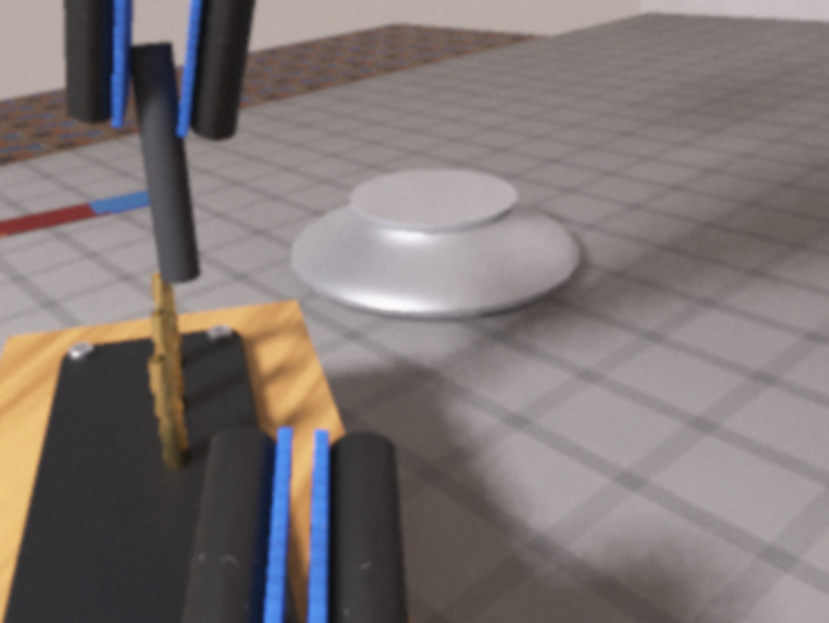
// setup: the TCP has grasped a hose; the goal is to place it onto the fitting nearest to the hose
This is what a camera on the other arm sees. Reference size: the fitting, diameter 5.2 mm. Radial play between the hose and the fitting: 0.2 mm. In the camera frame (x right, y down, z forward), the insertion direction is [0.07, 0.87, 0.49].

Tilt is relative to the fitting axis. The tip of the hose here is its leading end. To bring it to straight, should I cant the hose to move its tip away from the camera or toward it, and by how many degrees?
Tip away from the camera, 5°

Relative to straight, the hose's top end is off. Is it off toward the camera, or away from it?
away

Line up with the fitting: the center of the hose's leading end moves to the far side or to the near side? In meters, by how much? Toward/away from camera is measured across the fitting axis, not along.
0.0045 m to the far side

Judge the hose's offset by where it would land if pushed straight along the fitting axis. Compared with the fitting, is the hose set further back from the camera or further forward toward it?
Further forward

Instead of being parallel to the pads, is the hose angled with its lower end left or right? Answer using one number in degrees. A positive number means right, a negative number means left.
+13

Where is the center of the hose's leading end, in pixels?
(181, 277)

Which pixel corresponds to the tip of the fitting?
(160, 275)

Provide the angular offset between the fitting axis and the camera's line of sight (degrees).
67

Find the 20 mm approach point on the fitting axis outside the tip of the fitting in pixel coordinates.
(146, 188)

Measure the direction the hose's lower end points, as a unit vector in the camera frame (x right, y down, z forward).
[0.07, 0.91, 0.41]

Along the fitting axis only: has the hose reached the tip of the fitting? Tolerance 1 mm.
Yes

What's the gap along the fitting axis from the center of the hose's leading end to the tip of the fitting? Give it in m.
0.0008 m

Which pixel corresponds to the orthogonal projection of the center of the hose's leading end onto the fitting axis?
(159, 272)

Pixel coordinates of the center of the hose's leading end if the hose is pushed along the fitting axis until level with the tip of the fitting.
(181, 280)
